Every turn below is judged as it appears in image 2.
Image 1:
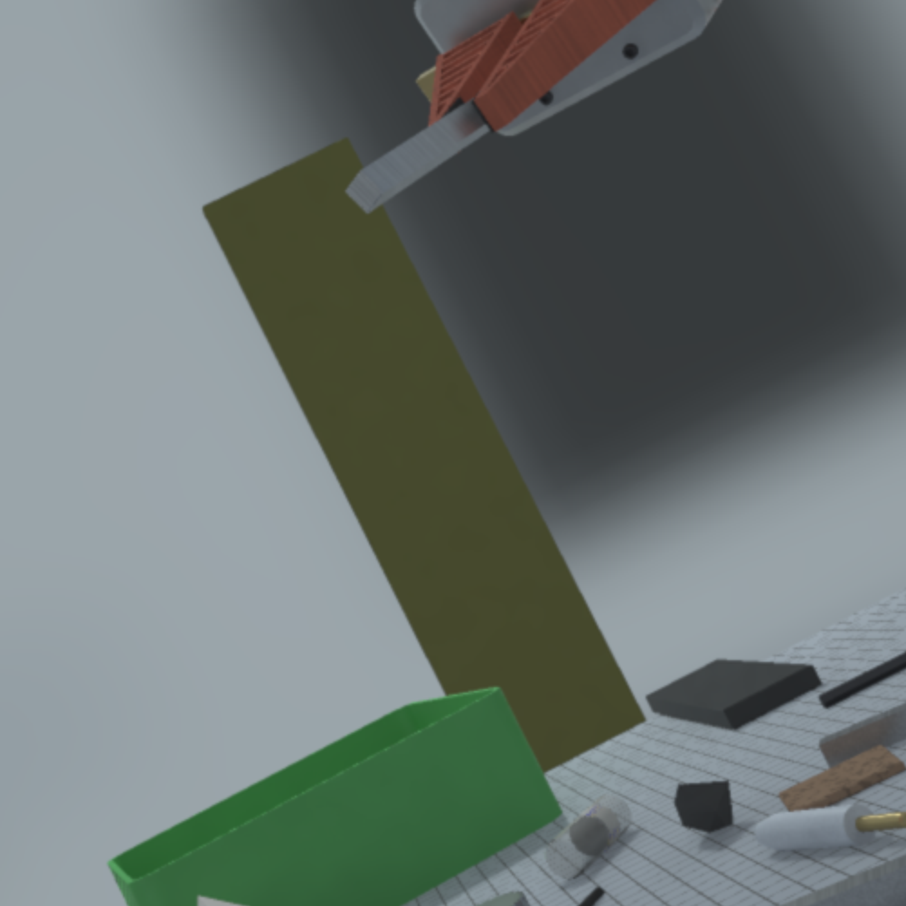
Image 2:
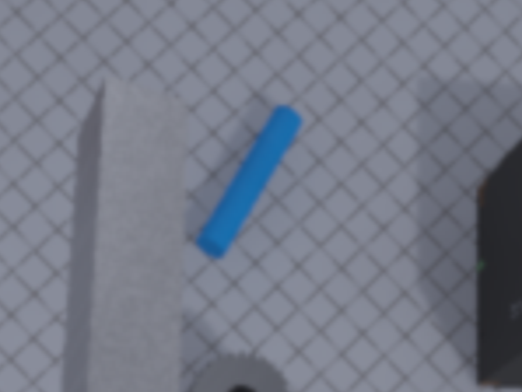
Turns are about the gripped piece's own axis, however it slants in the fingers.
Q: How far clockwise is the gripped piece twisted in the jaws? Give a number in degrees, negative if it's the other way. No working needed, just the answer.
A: 19
